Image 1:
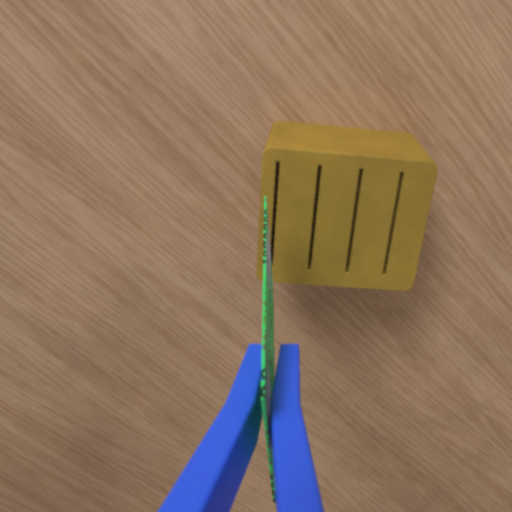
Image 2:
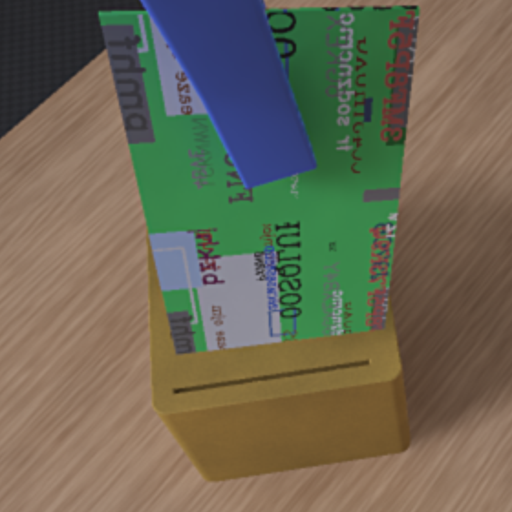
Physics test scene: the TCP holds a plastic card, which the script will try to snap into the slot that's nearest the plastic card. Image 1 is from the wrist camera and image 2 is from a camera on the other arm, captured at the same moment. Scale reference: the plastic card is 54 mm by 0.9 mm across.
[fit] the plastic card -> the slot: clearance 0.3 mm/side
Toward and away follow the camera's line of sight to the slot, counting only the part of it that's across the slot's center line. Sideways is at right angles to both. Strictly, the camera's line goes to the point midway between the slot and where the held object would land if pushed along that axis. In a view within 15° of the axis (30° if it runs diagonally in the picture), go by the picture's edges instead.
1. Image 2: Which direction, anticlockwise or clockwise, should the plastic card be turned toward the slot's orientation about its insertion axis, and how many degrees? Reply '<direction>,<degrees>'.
clockwise,6
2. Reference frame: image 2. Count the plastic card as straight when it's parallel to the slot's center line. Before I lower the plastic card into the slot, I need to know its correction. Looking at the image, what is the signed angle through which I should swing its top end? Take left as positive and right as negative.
11°
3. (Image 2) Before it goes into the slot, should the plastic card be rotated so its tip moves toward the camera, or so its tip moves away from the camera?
It should be rotated so its tip moves away from the camera.
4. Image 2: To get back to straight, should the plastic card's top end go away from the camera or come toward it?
Toward
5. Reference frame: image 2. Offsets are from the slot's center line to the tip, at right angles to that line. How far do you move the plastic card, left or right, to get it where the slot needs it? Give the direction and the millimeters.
6.0 mm left
